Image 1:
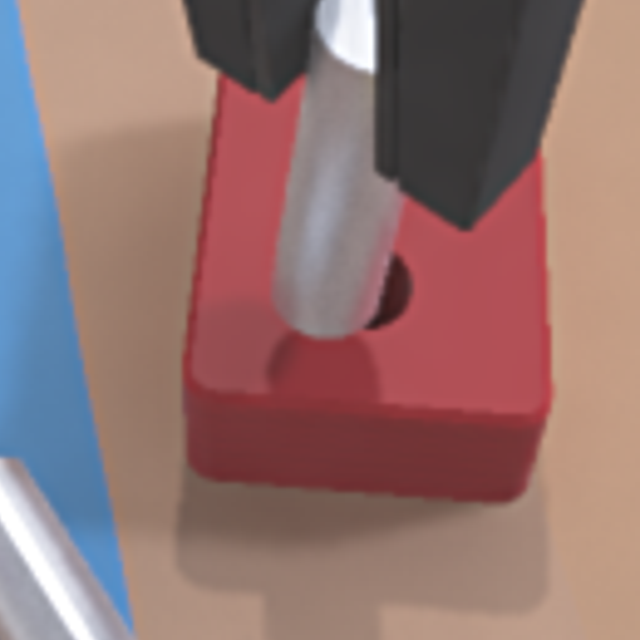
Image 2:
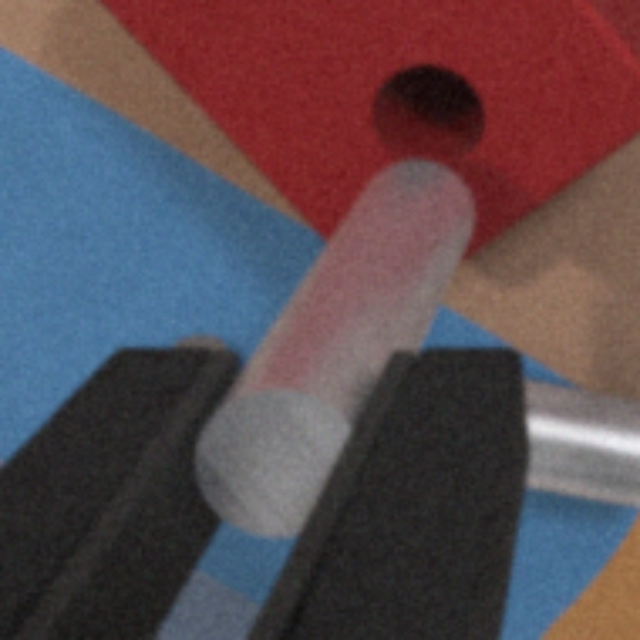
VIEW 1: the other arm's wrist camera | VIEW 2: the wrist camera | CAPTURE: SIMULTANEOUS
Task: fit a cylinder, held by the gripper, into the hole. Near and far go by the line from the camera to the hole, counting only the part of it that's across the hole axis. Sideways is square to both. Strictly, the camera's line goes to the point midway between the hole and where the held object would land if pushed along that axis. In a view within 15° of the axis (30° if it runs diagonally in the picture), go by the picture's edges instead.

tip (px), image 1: [324, 290]
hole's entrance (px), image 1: [360, 284]
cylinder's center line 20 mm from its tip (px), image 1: [346, 189]
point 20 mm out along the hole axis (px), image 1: [370, 191]
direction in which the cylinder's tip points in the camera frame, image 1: [-0.09, 0.69, 0.72]
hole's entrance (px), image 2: [428, 116]
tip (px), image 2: [417, 214]
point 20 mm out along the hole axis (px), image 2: [377, 197]
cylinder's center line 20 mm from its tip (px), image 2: [369, 299]
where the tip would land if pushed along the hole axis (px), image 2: [436, 179]
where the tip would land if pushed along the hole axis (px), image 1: [321, 328]
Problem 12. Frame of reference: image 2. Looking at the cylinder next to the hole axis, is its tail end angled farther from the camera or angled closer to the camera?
closer
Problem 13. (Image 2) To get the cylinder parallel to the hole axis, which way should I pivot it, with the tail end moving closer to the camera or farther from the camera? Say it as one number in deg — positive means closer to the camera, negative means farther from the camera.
-4.7
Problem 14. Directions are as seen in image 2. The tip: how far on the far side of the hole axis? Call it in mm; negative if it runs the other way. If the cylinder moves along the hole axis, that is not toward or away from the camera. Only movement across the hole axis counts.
7
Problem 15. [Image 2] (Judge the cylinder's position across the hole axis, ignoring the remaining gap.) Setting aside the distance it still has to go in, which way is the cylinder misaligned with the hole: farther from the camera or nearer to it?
Farther
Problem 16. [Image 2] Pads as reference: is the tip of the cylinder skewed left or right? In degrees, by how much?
4.8 degrees left
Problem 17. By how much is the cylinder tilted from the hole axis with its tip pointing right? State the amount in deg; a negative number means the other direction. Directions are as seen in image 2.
0.0
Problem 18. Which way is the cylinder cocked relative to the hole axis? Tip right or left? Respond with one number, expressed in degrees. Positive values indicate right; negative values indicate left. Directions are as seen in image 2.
0.0
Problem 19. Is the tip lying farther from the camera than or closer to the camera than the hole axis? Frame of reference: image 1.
closer
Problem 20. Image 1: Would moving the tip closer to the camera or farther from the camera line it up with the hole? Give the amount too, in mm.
7 mm farther
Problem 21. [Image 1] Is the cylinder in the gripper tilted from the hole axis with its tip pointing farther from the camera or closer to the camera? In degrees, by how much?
2.0 degrees closer
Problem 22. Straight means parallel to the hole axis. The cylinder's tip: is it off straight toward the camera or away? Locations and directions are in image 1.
Toward, by 2.0°.
